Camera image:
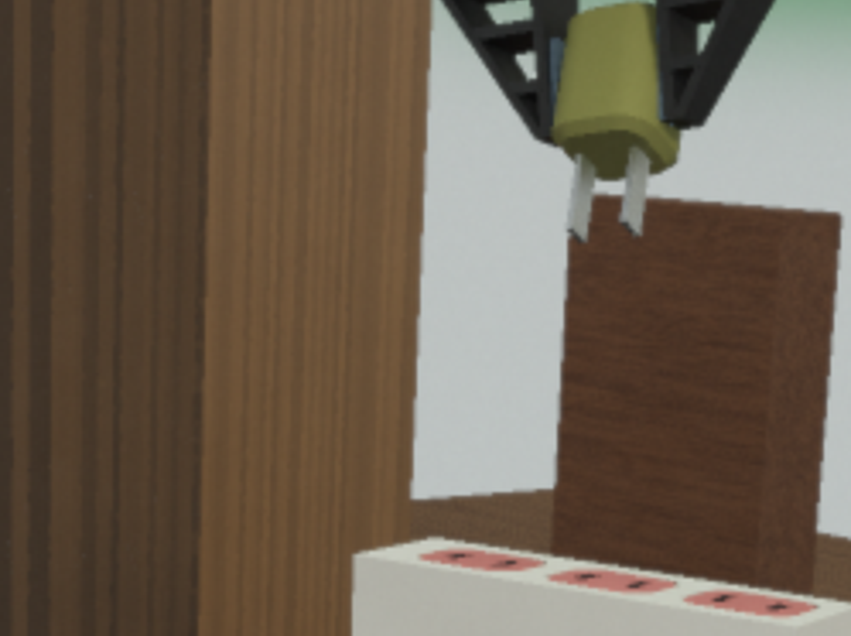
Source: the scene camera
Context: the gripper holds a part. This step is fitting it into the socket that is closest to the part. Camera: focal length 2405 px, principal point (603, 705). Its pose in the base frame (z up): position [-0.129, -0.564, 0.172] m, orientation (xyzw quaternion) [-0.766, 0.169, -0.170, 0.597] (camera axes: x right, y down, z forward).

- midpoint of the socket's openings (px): (611, 580)
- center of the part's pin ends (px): (602, 233)
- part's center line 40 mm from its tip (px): (627, 63)
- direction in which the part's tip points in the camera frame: [-0.13, 0.95, -0.28]
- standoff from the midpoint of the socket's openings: 73.4 mm
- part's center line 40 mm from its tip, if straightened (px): (614, 32)
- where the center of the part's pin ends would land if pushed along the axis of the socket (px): (581, 584)
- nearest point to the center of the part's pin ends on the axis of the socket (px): (632, 234)

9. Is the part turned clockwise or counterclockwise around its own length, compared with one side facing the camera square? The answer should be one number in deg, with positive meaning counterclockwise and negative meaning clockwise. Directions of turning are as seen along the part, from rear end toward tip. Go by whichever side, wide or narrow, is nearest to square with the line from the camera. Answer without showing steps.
-31

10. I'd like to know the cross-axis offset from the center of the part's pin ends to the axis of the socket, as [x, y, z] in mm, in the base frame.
[8.4, 2.4, 0.0]

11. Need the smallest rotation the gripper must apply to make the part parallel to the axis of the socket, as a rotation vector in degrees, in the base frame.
[24, -18, 0]

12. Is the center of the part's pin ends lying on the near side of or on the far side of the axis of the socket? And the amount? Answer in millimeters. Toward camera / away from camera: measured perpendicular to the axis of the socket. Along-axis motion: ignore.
Unclear from this view: probably between 13.0 mm to the near side and 4.0 mm to the far side. A closer look or another angle would help.

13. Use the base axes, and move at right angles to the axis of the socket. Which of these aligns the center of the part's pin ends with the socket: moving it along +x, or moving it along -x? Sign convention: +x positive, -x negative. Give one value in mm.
+8.4

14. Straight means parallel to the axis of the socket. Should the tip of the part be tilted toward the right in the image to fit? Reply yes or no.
yes

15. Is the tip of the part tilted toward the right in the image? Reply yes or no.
no

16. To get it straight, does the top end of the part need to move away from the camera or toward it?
Toward

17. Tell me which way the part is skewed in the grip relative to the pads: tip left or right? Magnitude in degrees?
0°
